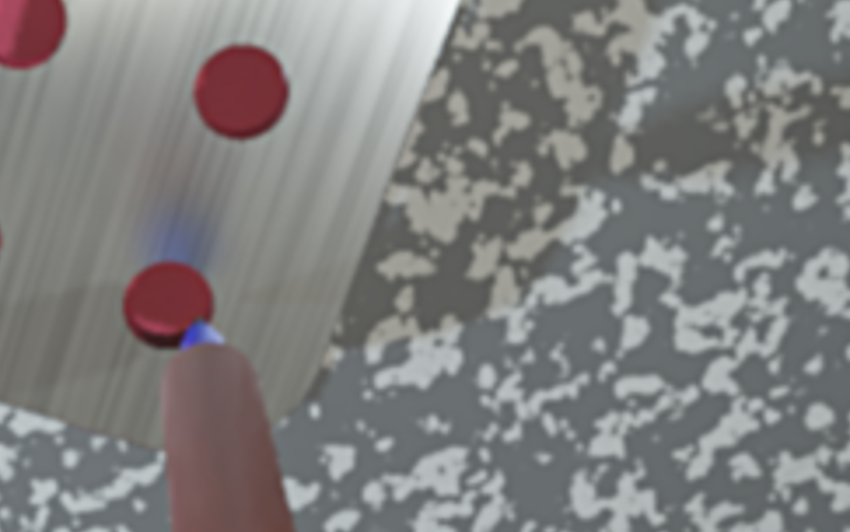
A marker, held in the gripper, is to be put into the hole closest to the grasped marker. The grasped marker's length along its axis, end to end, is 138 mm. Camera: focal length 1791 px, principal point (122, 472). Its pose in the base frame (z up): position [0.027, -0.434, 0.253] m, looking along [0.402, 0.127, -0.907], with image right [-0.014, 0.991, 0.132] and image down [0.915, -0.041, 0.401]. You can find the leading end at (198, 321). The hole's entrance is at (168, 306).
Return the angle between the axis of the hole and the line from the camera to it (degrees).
16
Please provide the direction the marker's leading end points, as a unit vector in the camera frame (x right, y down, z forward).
[-0.01, -0.37, 0.93]
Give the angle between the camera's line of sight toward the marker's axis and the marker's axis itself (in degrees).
17
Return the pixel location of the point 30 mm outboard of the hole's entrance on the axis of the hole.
(176, 380)
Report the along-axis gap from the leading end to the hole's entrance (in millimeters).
6.9
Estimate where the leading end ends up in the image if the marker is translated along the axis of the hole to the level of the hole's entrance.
(196, 305)
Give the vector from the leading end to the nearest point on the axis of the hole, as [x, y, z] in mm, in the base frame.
[0.1, -3.5, -0.4]
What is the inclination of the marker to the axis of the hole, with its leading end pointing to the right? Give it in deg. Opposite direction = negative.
0
